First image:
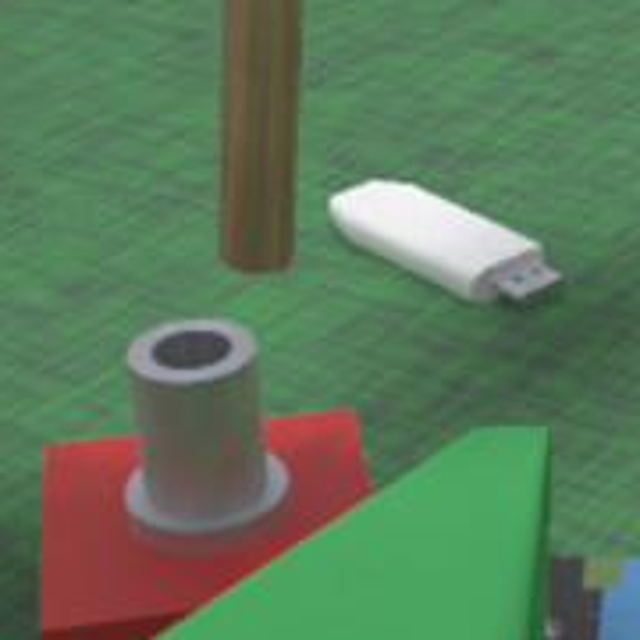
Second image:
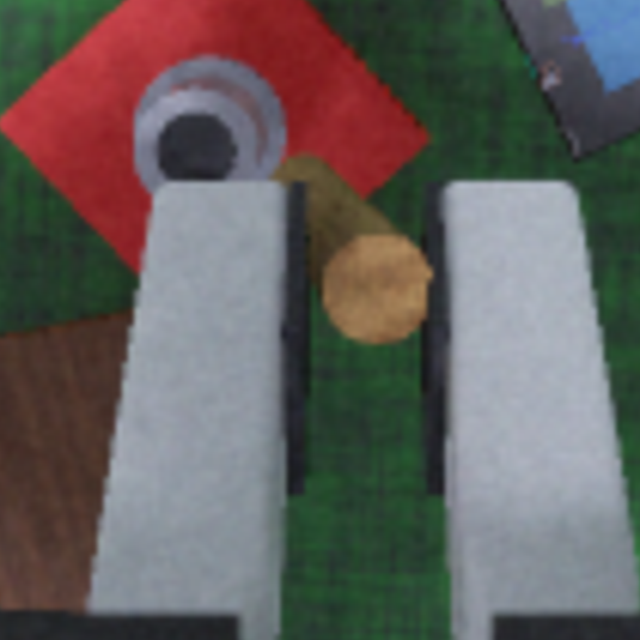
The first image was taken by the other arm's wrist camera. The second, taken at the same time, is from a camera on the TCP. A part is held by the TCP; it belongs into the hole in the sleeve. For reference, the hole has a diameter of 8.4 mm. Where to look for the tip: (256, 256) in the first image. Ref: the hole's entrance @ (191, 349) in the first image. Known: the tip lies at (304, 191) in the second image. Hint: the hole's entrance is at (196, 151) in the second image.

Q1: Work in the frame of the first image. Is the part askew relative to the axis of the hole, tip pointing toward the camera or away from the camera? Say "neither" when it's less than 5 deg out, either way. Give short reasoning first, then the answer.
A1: If it were straight, the part would be seen about 63° from end-on
It's seen about 61° from end-on
Its tail end leans 63 - 61 = 2° toward the camera, so its tip points away from the camera
Answer: neither
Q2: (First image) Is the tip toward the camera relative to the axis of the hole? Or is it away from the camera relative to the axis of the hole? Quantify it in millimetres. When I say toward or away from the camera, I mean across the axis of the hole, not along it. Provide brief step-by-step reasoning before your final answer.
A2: Tip at (256, 256), hole at (191, 349)
Gap along the axis ≈ 14.6 mm
Pushed straight in, it lands at (268, 387)
Its miss has a component of 45.5 px toward the camera
Scale that way ≈ 4.89 px/mm
Offset = 45.5 / 4.89 = 9.3 mm
Answer: 9.3 mm toward
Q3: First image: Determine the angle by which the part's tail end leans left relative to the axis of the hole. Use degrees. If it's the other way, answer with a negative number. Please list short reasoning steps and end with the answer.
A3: Tip at (256, 256)
20 mm back along its center line: (261, 63)
If it were straight, that would be at (238, 60)
The difference has a component of 23.0 px right
At about 11.13 px/mm, that's 23.0 / 11.13 = 2.1 mm
Its tail end leans asin(2.1 / 20) = 6° that way, so its tip points left
Answer: -6
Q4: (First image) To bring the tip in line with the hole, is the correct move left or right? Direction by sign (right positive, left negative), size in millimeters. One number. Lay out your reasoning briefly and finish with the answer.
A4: Tip at (256, 256), hole at (191, 349)
Gap along the axis ≈ 14.6 mm
Pushed straight in, it lands at (268, 387)
Its miss has a component of 72.5 px right
Scale that way ≈ 10.07 px/mm
Offset = 72.5 / 10.07 = 7.2 mm
Answer: -7.2
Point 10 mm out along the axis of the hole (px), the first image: (181, 262)
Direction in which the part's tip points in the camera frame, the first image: [-0.11, 0.87, 0.49]
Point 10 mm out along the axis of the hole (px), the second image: (187, 163)
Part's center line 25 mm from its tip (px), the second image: (326, 220)
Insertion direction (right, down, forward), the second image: [0.00, -0.18, 0.98]
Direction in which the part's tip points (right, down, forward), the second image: [-0.11, -0.14, 0.98]
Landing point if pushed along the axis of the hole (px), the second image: (308, 172)
